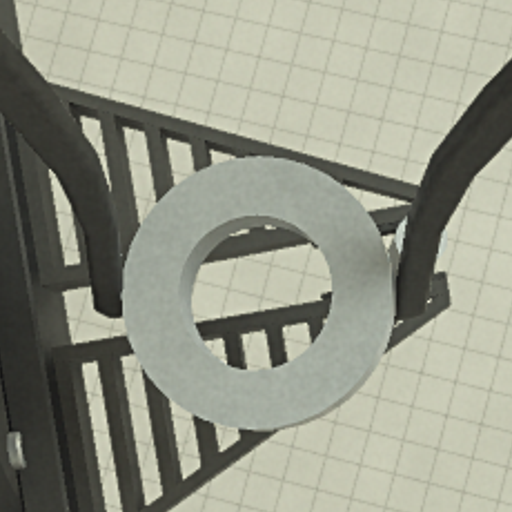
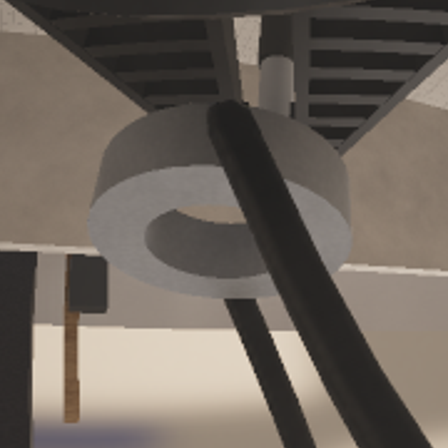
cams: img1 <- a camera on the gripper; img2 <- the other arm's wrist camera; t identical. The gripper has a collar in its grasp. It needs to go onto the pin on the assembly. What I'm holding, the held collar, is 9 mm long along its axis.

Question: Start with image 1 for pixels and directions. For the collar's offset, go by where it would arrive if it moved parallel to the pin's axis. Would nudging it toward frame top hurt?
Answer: No

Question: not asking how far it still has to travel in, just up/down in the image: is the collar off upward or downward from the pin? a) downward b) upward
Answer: a

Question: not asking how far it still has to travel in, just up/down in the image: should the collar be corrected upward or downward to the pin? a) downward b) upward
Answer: b

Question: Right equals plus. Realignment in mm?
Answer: 19.2 mm

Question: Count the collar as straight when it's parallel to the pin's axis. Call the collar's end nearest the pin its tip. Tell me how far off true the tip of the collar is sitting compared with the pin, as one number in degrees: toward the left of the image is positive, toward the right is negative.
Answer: -7.1°

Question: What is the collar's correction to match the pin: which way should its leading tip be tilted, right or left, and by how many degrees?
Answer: Left, 7.1 degrees

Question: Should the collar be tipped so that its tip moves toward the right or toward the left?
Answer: Its tip should move toward the left.
